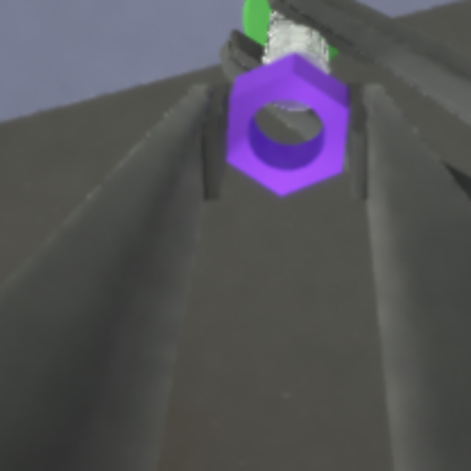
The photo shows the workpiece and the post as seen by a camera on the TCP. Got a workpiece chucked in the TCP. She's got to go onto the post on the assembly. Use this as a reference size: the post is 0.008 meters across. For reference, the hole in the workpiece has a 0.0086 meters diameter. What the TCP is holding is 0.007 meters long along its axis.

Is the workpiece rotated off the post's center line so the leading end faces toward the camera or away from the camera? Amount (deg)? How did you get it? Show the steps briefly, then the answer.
If it were straight, the workpiece would be seen about 20° from end-on
It's seen about 23° from end-on
Its back end leans 23 - 20 = 3° away from the camera, so its leading end points toward the camera
Answer: toward, 3°

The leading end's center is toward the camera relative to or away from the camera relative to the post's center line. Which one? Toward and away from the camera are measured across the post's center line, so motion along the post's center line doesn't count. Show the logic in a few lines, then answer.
Leading end at (290, 111), post at (295, 80)
Gap along the axis ≈ 0.5 mm
Pushed straight on, it lands at (290, 109)
Its miss has a component of 29.2 px away from the camera
Scale that way ≈ 8.18 px/mm
Offset = 29.2 / 8.18 = 3.6 mm
Answer: away

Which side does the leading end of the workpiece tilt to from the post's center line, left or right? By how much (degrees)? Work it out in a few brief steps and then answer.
Leading end at (290, 111)
10 mm back along its center line: (284, 147)
If it were straight, that would be at (288, 143)
The difference has a component of 3.4 px left
At about 9.42 px/mm, that's 3.4 / 9.42 = 0.4 mm
Its back end leans asin(0.4 / 10) = 2° that way, so its leading end points right
Answer: right, 2°
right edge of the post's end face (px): (328, 82)
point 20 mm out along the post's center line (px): (292, 146)
